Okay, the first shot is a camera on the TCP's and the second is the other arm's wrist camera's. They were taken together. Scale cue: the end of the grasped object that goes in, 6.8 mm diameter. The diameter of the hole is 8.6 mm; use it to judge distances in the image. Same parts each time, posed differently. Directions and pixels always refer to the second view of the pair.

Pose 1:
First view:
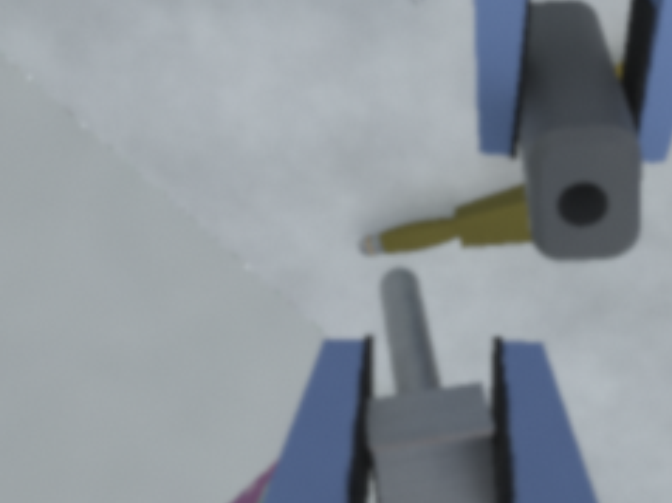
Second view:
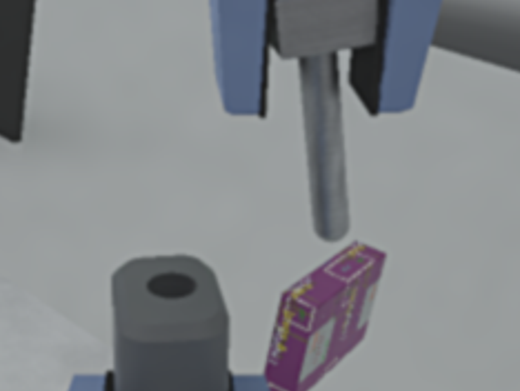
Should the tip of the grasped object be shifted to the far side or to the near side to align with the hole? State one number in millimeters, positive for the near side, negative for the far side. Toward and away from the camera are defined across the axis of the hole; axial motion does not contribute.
+18.8

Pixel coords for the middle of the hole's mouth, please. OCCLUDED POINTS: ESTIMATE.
[171, 285]

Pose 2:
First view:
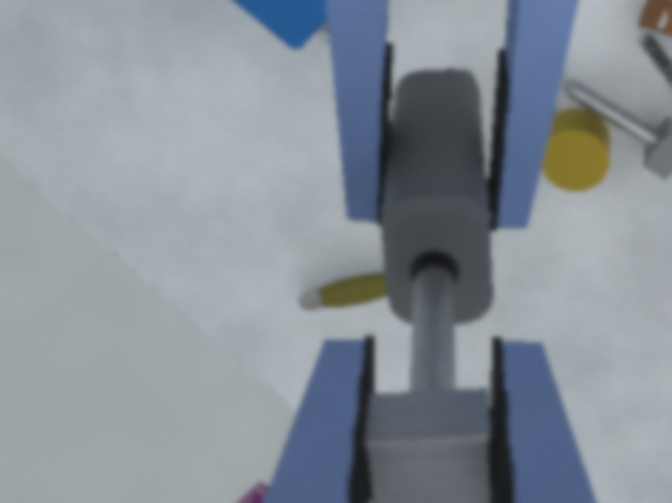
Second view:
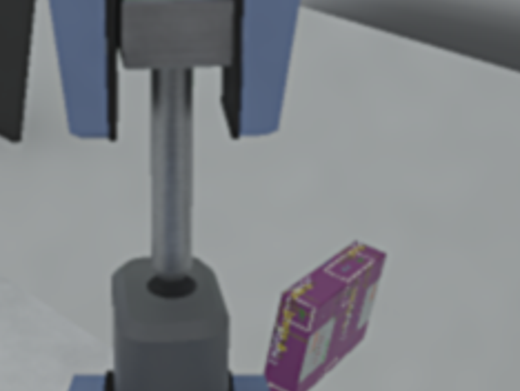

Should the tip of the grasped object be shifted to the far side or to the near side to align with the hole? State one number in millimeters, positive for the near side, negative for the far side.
0.0

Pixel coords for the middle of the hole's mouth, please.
[171, 285]

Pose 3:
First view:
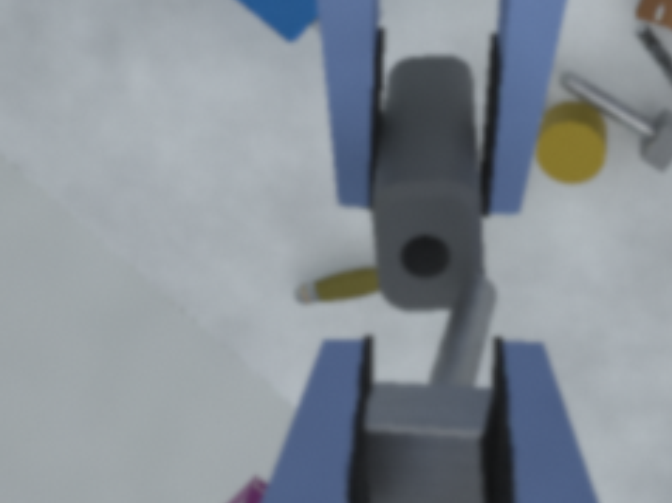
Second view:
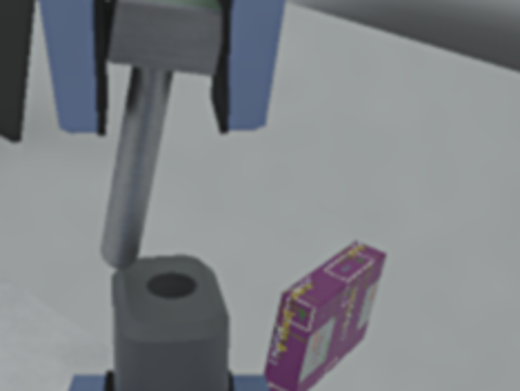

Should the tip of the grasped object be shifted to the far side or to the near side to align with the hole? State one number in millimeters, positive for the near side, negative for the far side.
+4.6

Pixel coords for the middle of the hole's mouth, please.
[171, 285]

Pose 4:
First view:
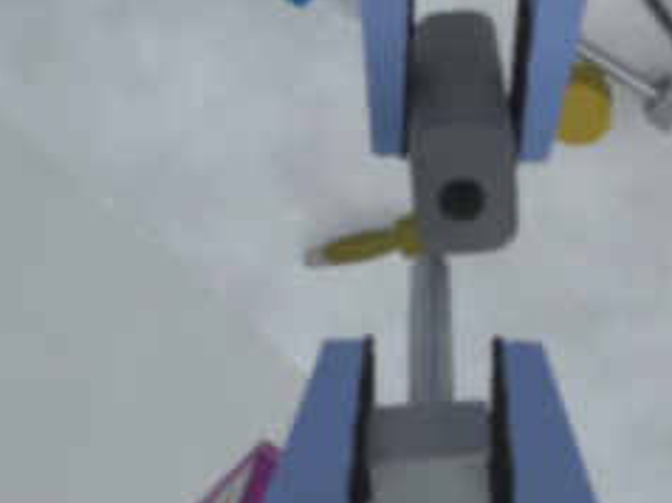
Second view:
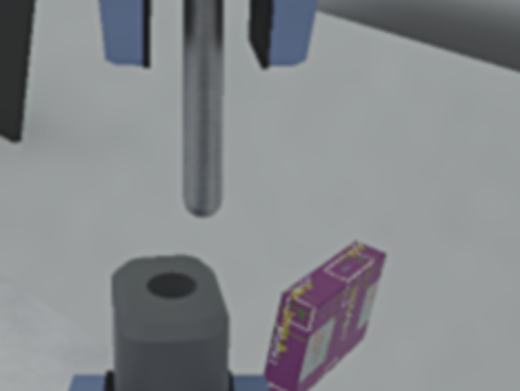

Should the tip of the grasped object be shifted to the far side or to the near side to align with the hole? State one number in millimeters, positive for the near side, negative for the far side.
+6.0

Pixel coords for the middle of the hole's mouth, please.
[171, 285]

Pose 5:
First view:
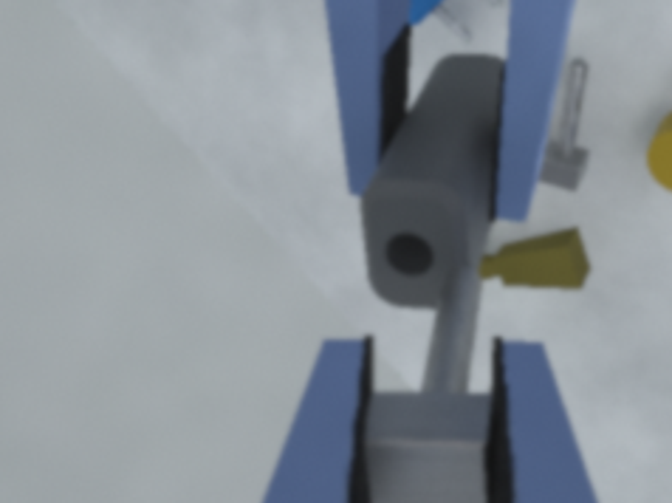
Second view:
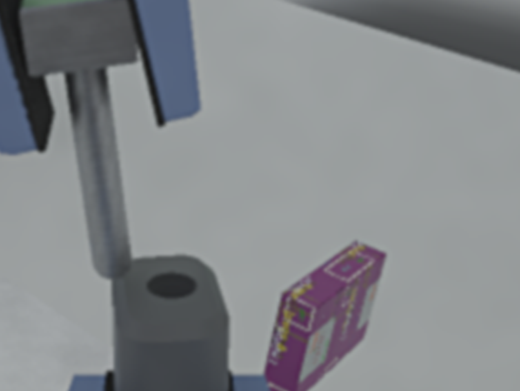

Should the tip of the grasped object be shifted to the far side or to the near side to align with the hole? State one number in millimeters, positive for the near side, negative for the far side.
+1.9

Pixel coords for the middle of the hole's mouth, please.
[171, 285]

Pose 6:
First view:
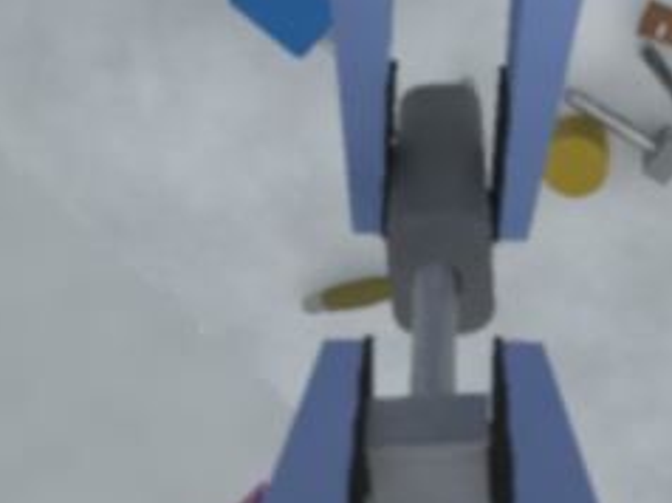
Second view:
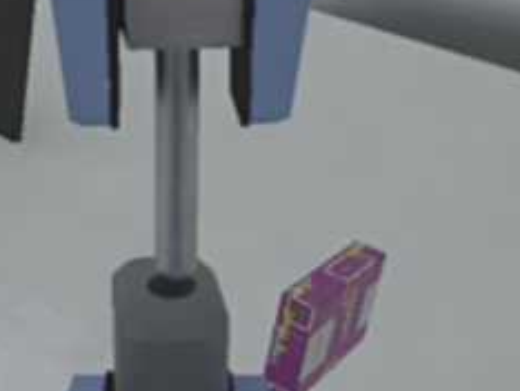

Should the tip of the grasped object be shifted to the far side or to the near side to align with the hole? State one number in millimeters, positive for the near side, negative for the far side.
-6.3

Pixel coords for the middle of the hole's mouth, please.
[171, 285]
